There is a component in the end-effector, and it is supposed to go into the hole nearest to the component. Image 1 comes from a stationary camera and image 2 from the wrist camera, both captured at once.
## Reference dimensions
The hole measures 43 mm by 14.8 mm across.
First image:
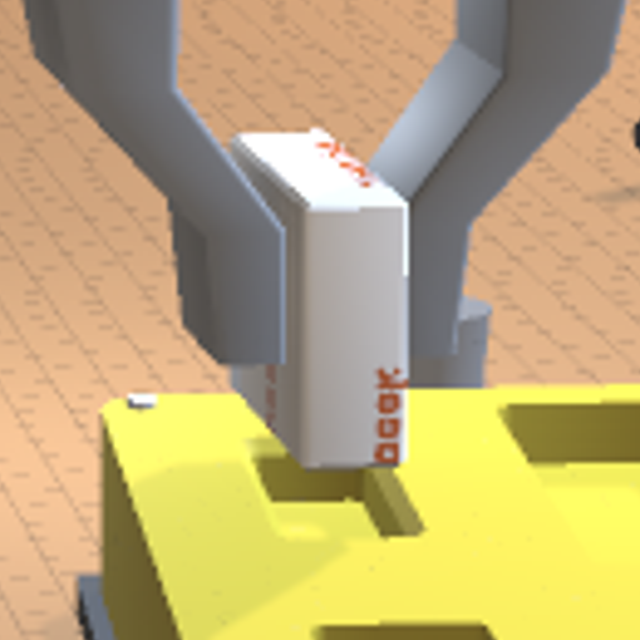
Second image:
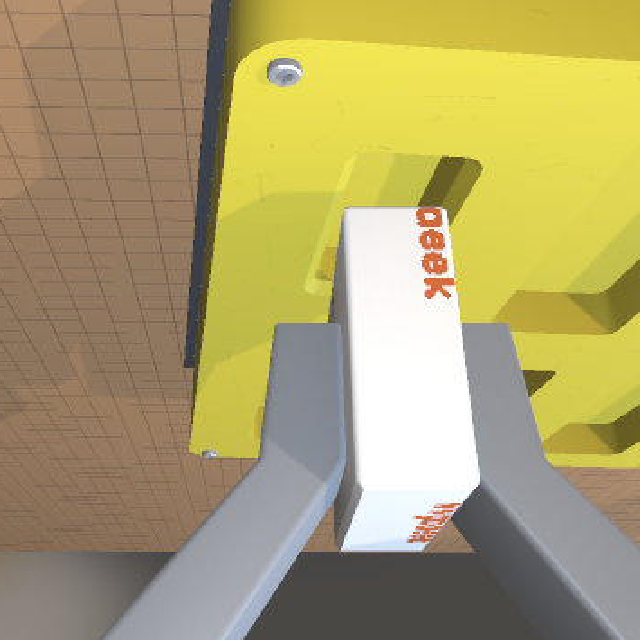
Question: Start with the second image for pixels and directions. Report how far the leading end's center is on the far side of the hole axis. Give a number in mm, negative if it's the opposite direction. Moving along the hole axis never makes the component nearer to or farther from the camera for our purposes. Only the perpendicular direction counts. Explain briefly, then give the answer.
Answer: The second image: leading end at (378, 271), hole at (382, 235)
The first image: leading end at (314, 426), hole at (328, 485)
Let g be the gap along the axis, d the offset away from the second image's camera, and s the offset to the right in the second image
s ≈ -0.9 mm
In the second image it looks 5.1 mm out along the axis: 0.9 g + 0.45 d = 5.1
In the first image it looks 7.4 mm out along the axis: 0.96 g - 0.26 d + 0.1 s = 7.4
Solving: g = 7.1 mm, d = -2.8 mm
=> -2.8
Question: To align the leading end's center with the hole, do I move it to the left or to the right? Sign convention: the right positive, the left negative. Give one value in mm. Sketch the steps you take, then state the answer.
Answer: Leading end at (378, 271), hole at (382, 235)
Gap along the axis ≈ 7.0 mm
Pushed straight in, it lands at (375, 228)
Its miss has a component of 6.3 px to the left
Scale that way ≈ 6.7 px/mm
Offset = 6.3 / 6.7 = 0.9 mm
=> 0.9
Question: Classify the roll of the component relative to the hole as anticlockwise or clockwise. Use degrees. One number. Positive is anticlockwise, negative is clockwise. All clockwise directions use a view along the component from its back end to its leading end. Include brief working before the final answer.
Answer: Across its leading end, its midline runs from (338, 271) to (418, 271)
Matched to the hole, that would run from (339, 270) to (417, 273)
So it's rolled about 6° anticlockwise
=> 6
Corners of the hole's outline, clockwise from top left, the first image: (249, 440), (362, 438), (412, 532), (291, 535)
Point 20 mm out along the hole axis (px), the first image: (329, 331)
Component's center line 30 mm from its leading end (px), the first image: (316, 195)
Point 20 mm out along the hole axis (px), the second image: (392, 365)
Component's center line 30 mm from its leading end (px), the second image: (394, 492)
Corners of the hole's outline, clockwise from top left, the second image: (361, 159), (471, 165), (398, 294), (313, 290)
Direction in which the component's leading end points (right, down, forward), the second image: [0.00, -0.83, 0.56]
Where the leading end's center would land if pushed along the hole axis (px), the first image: (313, 480)
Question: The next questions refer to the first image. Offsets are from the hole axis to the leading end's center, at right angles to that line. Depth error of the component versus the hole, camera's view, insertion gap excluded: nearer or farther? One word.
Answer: farther
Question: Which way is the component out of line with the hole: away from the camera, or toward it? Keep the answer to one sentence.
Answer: It is out of line away from the camera.
